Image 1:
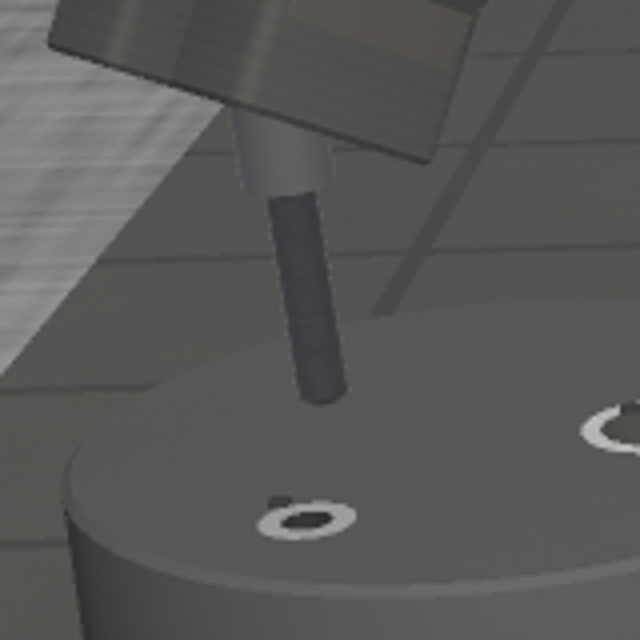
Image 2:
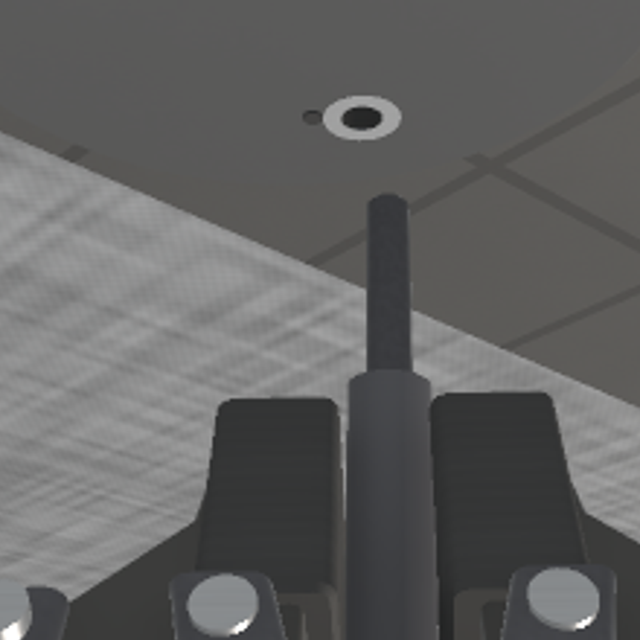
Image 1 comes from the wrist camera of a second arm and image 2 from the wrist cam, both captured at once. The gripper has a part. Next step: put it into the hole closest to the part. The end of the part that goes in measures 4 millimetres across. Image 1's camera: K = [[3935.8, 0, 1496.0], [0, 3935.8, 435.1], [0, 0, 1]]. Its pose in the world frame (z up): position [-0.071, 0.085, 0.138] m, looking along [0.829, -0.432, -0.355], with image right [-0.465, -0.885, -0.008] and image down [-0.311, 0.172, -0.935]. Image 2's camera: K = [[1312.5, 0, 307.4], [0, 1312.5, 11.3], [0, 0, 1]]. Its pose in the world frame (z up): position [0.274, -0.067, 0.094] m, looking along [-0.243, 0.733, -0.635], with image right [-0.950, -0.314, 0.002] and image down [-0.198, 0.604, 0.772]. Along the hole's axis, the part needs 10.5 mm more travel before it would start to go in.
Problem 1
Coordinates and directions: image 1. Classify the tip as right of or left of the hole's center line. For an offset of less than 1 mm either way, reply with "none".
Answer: Right
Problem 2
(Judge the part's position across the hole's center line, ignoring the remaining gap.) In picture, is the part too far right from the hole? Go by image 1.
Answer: Yes
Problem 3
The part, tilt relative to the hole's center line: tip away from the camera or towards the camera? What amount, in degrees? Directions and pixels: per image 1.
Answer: Towards, 1°
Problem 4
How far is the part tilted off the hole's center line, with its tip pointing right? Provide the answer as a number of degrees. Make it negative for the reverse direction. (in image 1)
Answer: +2
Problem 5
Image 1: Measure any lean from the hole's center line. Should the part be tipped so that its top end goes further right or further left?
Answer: right
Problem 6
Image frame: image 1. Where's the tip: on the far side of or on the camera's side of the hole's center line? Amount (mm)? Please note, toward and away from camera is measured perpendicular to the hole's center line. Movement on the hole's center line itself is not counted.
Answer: Camera's side, 1.0 mm
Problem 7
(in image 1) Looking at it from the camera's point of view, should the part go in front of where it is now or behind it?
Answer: behind
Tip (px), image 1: (324, 399)
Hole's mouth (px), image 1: (307, 521)
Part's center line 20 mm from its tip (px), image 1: (285, 159)
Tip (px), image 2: (387, 200)
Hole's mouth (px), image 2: (361, 118)
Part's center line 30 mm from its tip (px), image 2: (390, 531)
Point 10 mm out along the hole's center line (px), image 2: (364, 205)
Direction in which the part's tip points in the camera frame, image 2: [0.03, -0.79, 0.61]
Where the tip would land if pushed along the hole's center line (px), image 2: (383, 108)
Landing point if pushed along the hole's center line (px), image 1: (339, 521)
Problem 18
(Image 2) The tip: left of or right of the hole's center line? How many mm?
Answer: Right, 2.2 mm
